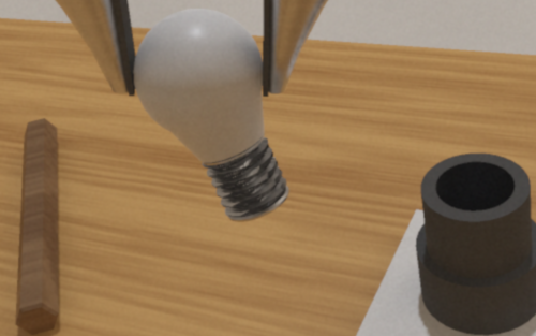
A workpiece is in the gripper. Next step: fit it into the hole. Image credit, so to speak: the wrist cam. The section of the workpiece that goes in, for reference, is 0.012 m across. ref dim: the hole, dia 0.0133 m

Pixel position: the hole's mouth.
[474, 185]
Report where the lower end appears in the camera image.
[259, 204]
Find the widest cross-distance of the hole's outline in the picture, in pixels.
79 px
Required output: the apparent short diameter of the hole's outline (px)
49 px
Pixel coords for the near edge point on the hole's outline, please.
[482, 210]
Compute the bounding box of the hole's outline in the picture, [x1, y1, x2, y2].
[435, 161, 514, 211]
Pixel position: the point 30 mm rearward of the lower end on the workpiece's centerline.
[186, 47]
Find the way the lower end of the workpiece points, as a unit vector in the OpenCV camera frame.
[0.39, 0.87, 0.31]
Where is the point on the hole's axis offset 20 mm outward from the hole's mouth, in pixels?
[468, 88]
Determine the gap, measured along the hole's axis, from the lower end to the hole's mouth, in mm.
4.1 mm
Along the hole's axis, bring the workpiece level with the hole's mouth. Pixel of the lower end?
[263, 222]
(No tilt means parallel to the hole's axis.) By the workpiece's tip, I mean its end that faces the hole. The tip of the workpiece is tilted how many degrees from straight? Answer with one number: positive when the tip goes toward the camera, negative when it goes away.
+14°
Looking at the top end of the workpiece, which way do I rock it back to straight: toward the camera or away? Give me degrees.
Toward the camera, 14°
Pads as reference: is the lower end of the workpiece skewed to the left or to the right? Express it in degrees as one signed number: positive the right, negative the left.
23
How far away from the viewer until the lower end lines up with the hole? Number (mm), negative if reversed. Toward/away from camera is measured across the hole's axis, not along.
1.7
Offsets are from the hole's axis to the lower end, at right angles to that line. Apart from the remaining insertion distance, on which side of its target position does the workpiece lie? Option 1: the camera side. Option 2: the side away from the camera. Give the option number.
1
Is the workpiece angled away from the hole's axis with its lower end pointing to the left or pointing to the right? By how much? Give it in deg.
Right, 13°
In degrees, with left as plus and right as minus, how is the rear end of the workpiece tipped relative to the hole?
+13°
